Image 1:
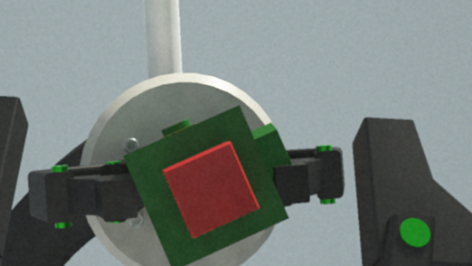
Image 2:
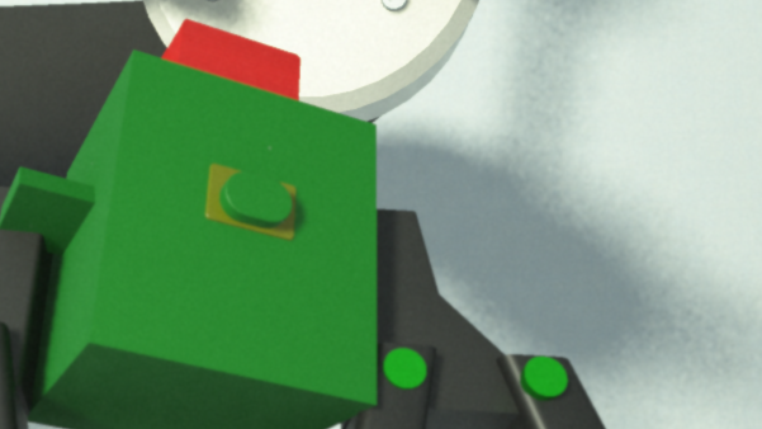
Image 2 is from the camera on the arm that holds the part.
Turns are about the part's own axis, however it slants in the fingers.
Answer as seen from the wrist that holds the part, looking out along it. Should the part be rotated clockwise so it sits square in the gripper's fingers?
No
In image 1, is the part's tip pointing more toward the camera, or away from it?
Toward
